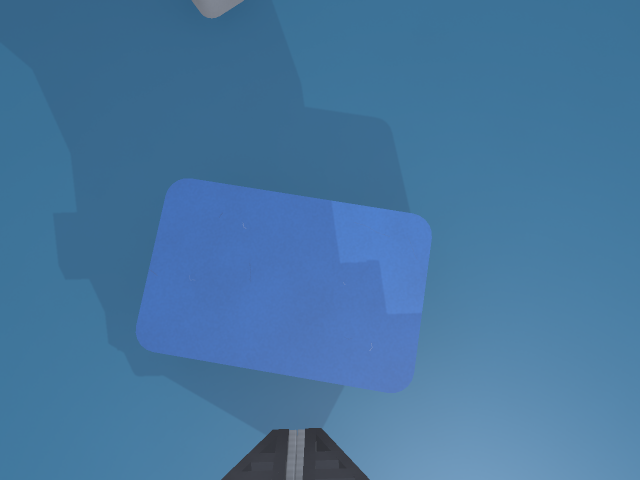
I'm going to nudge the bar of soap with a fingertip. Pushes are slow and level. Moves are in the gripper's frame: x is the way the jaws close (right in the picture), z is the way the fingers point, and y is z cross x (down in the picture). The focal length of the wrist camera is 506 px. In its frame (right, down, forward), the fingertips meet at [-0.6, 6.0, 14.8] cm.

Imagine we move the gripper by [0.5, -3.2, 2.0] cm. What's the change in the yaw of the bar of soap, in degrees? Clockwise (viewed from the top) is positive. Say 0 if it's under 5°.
-15
